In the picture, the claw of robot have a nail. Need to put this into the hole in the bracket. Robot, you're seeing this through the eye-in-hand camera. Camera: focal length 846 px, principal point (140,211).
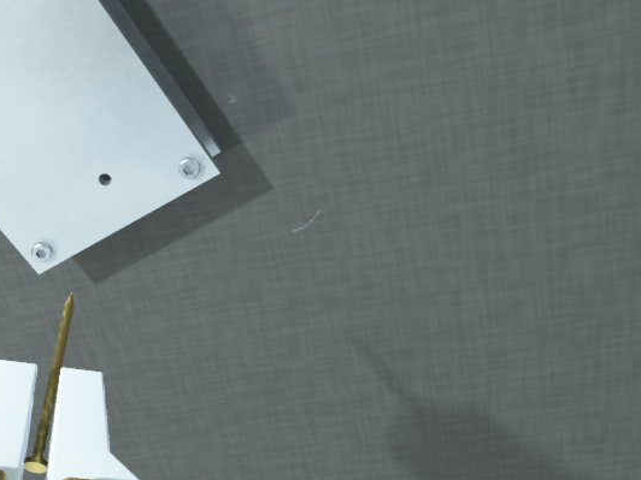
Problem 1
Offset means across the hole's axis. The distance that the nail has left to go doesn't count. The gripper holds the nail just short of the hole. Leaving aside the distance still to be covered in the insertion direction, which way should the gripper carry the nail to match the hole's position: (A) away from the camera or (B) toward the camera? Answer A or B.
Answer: A
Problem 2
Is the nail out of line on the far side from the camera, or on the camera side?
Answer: On the camera side, 1.8 mm.
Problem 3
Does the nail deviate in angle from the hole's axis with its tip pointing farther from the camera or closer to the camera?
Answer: Closer
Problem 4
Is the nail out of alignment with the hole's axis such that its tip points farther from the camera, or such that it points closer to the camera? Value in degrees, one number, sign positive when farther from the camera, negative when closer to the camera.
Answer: -19.5
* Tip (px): (71,293)
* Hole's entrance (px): (105,179)
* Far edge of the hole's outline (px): (103,185)
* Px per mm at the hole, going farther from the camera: 3.5
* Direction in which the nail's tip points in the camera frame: [0.12, -0.75, 0.65]
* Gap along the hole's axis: 52.1 mm
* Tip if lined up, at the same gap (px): (70,300)
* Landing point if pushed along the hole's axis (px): (106,173)
